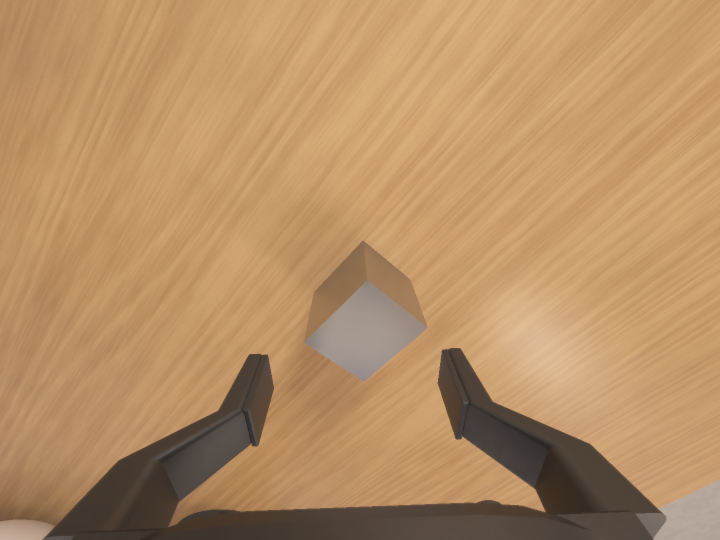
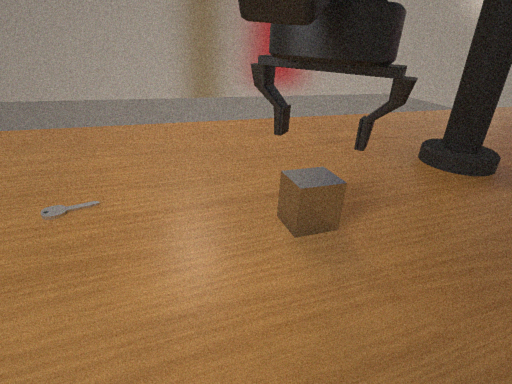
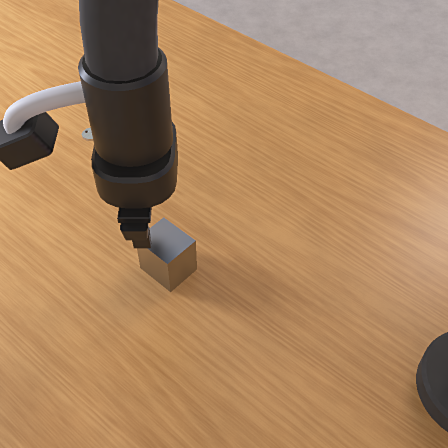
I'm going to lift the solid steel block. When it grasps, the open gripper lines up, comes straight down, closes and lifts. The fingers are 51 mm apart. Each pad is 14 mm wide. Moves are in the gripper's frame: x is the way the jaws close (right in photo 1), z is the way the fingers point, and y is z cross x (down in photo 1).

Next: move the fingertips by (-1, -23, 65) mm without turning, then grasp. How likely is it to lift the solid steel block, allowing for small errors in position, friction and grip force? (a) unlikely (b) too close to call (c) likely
a
